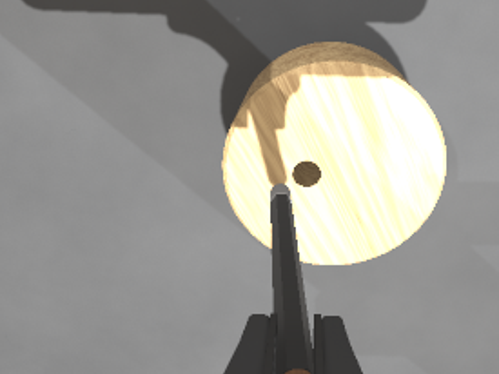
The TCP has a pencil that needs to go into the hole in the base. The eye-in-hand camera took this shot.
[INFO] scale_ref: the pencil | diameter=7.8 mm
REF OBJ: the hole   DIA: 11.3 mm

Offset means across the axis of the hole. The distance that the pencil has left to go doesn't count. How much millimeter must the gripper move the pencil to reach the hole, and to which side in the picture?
9.8 mm to the right
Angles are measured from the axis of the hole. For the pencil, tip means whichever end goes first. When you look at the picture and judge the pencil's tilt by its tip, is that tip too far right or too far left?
The tip is too far left.
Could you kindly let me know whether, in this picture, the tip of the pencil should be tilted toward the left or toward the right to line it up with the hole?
The tip should be tilted toward the right.
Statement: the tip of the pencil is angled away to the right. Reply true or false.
false
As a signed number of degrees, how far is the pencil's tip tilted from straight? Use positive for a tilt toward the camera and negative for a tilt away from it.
-5°
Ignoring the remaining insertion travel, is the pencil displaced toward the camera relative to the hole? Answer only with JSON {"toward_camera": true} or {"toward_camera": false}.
{"toward_camera": false}
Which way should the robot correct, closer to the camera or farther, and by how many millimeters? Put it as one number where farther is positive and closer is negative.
-4.8 mm
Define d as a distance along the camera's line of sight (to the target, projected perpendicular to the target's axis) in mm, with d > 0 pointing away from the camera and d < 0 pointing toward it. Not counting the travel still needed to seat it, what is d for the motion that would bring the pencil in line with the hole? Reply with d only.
-4.8
